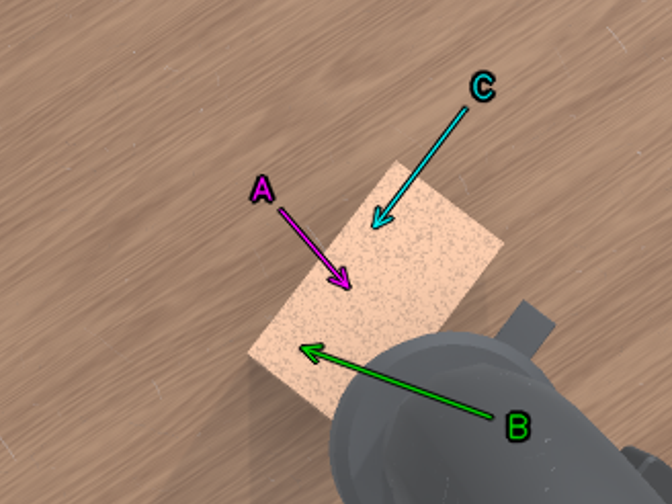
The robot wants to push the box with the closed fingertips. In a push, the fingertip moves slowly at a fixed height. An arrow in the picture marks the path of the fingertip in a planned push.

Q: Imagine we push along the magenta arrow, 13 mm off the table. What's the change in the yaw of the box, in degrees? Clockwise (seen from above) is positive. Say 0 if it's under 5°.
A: 0
